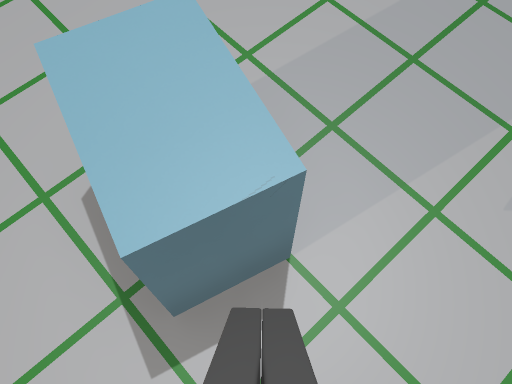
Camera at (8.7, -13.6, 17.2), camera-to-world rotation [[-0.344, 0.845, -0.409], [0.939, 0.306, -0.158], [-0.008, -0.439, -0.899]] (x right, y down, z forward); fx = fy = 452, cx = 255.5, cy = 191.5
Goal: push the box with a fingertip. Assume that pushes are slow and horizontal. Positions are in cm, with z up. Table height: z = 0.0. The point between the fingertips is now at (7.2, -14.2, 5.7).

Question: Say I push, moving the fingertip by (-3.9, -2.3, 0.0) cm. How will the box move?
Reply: It slides, and turns counterclockwise by about 10° (seen from above).

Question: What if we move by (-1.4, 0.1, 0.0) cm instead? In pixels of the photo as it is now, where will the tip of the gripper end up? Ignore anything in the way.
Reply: (281, 287)

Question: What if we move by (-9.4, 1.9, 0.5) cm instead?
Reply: (419, 64)

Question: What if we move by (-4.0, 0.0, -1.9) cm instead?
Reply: (303, 226)

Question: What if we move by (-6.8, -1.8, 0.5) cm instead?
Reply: (283, 95)

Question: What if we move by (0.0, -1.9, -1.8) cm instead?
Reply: (198, 325)

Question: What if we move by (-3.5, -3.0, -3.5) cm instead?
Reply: (214, 228)

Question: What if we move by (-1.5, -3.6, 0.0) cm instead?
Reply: (156, 237)
